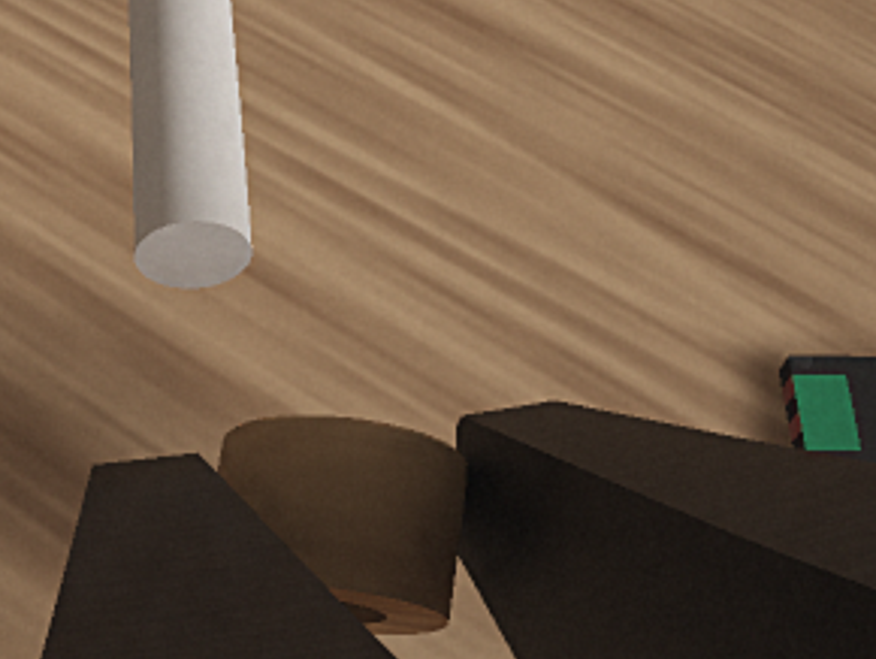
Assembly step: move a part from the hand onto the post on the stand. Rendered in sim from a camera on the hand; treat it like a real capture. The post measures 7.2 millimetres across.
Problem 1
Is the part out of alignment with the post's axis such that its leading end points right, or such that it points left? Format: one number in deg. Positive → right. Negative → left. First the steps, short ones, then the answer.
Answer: Leading end at (345, 452)
10 mm back along its center line: (320, 615)
If it were straight, that would be at (357, 607)
The difference has a component of 36.3 px left
At about 17.42 px/mm, that's 36.3 / 17.42 = 2.1 mm
Its back end leans asin(2.1 / 10) = 12° that way, so its leading end points right
Answer: 12
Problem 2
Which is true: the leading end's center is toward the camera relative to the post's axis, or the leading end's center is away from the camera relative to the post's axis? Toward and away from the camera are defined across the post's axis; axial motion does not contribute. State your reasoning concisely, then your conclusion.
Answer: Leading end at (345, 452), post at (193, 255)
Gap along the axis ≈ 10.9 mm
Pushed straight on, it lands at (330, 300)
Its miss has a component of 57.3 px away from the camera
Scale that way ≈ 8.85 px/mm
Offset = 57.3 / 8.85 = 6.5 mm
Answer: away
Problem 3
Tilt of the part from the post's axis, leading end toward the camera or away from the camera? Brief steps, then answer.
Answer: If it were straight, the part would be seen about 63° from end-on
It's seen about 74° from end-on
Its back end leans 74 - 63 = 11° away from the camera, so its leading end points toward the camera
Answer: toward
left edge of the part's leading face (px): (223, 438)
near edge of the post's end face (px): (188, 221)
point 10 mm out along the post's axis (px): (199, 399)
